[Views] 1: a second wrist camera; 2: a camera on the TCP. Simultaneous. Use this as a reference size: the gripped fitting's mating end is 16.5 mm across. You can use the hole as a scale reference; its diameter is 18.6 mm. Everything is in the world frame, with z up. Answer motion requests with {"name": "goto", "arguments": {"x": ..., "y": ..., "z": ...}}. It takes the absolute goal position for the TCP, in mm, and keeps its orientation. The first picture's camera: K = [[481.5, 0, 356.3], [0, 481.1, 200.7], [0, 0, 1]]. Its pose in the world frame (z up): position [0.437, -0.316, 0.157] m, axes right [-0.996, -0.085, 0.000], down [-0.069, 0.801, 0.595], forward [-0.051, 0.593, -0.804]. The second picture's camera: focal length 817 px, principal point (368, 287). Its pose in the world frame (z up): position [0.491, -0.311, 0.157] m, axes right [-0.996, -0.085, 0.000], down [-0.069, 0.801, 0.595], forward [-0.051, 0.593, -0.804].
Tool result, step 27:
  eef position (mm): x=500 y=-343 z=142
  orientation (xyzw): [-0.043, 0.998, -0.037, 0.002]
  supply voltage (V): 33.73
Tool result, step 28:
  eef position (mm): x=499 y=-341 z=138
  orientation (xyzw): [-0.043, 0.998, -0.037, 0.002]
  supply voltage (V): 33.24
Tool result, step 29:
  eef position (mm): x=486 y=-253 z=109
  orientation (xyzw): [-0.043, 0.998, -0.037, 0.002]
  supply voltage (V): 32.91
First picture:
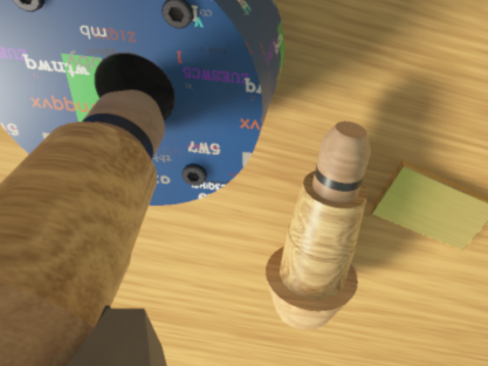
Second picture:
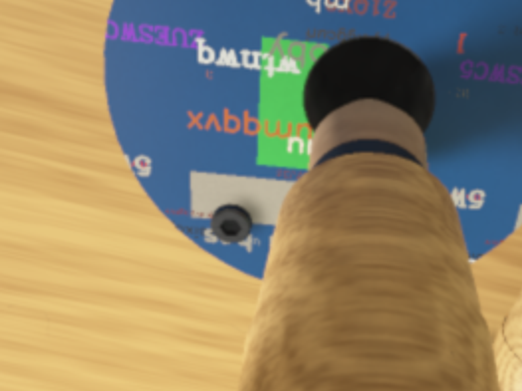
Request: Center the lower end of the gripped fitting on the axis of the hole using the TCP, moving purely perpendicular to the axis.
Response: {"name": "goto", "arguments": {"x": 486, "y": -257, "z": 109}}
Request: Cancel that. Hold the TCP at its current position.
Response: {"name": "goto", "arguments": {"x": 486, "y": -253, "z": 109}}
